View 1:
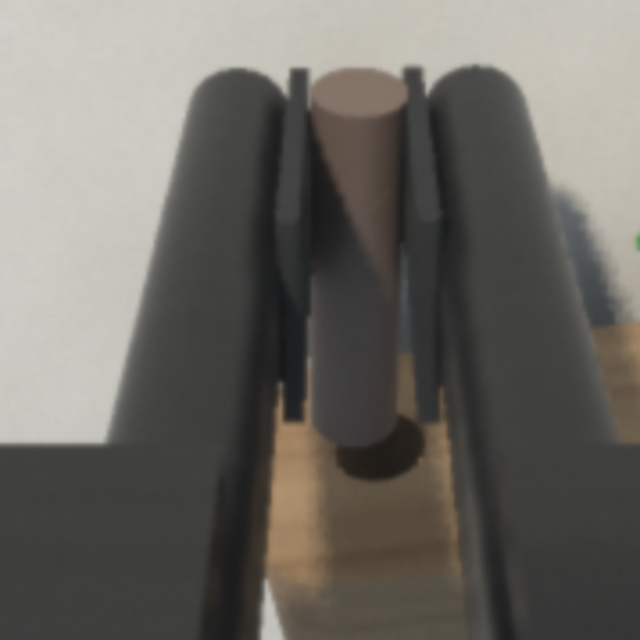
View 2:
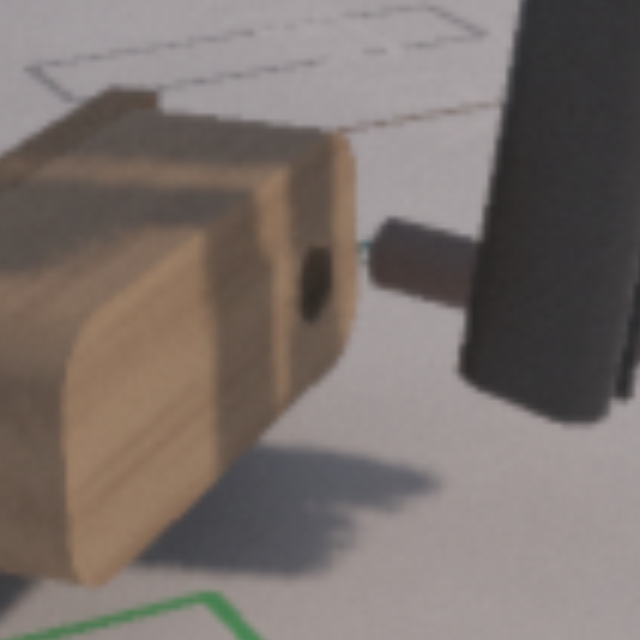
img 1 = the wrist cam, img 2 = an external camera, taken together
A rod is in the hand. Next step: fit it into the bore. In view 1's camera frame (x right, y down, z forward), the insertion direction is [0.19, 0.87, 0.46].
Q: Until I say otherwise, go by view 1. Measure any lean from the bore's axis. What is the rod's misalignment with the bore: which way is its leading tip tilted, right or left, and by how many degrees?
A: Left, 10.8 degrees
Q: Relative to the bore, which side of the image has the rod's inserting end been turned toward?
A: Left
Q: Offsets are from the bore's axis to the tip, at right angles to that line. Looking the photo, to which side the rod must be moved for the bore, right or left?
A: Right
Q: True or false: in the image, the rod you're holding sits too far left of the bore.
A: True
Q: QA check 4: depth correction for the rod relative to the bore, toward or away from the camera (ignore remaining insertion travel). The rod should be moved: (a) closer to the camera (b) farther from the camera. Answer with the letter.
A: b
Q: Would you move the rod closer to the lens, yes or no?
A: No
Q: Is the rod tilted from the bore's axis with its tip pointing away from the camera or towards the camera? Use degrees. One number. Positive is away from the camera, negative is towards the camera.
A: -0.9
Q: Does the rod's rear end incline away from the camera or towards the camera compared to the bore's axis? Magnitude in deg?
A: away, 0.9°
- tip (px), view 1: (353, 415)
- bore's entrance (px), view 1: (379, 443)
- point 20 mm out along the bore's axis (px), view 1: (337, 258)
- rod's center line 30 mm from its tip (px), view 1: (359, 92)
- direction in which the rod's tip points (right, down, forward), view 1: [0.00, 0.90, 0.44]
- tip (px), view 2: (386, 252)
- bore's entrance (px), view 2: (315, 282)
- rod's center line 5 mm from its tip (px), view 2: (430, 264)
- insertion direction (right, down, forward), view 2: [-0.92, -0.09, 0.37]
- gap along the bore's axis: 0.0070 m
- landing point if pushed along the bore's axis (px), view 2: (319, 243)
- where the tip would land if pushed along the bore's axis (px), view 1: (367, 478)
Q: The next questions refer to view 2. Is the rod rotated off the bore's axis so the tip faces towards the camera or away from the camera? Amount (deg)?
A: away, 8.9°
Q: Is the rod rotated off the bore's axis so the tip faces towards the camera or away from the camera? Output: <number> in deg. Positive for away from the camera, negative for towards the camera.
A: 8.9
